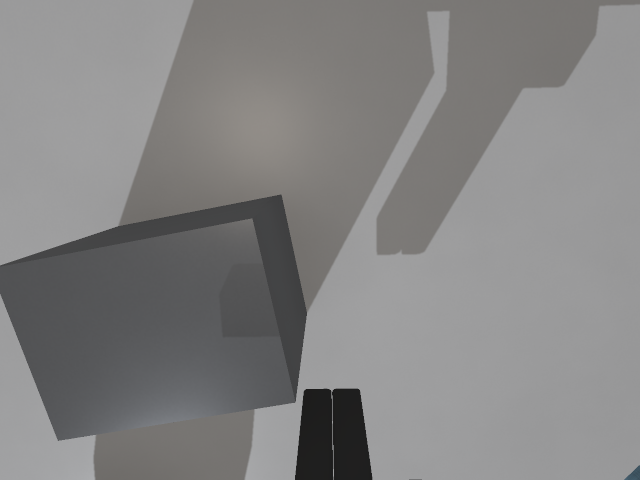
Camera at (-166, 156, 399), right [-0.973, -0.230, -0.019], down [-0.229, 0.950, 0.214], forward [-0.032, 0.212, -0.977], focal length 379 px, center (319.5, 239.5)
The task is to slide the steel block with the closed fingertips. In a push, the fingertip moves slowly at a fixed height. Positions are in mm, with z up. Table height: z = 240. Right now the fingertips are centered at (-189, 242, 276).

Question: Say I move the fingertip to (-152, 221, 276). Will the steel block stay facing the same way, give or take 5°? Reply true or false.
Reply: false

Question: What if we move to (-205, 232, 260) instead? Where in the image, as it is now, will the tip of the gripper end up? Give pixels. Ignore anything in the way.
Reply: (377, 367)

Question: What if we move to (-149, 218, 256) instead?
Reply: (247, 300)

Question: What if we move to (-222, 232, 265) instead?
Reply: (419, 383)
